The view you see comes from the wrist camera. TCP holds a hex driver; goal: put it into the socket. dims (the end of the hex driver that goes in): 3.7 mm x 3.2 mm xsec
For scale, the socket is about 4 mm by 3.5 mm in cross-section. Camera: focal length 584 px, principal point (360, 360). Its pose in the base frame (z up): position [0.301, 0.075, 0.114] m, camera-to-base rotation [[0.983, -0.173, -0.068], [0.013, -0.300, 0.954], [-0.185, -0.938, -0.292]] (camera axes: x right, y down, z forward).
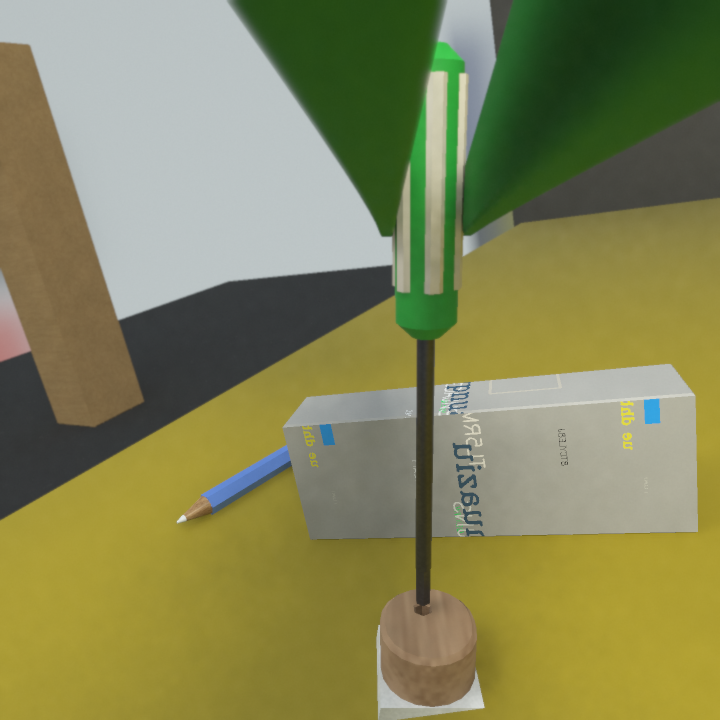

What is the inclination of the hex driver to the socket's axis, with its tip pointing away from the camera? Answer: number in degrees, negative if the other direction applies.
2

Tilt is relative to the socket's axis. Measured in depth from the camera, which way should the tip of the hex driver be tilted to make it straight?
Toward the camera

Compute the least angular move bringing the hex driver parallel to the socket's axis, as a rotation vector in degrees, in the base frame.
[-2, 1, 0]

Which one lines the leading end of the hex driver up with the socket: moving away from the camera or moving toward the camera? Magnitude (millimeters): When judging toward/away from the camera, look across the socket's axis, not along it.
0 mm

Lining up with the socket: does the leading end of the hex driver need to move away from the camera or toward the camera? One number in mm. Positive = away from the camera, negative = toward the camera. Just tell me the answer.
0

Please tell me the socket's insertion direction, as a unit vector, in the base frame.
[-0.17, 0.00, -0.99]

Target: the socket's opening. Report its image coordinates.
(422, 608)

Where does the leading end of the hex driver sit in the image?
(422, 601)

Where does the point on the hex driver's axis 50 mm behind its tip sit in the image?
(425, 410)

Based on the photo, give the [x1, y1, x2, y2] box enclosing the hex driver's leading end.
[415, 596, 429, 606]

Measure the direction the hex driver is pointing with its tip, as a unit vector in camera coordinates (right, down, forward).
[0.03, 0.94, 0.33]

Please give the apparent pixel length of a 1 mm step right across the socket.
4.2

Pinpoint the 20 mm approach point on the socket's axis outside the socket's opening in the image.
(424, 537)

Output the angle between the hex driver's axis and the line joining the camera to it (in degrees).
48 deg

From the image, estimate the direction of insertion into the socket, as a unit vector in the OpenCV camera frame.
[0.02, 0.95, 0.30]

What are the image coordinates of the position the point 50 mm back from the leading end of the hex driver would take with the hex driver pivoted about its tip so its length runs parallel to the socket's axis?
(426, 407)
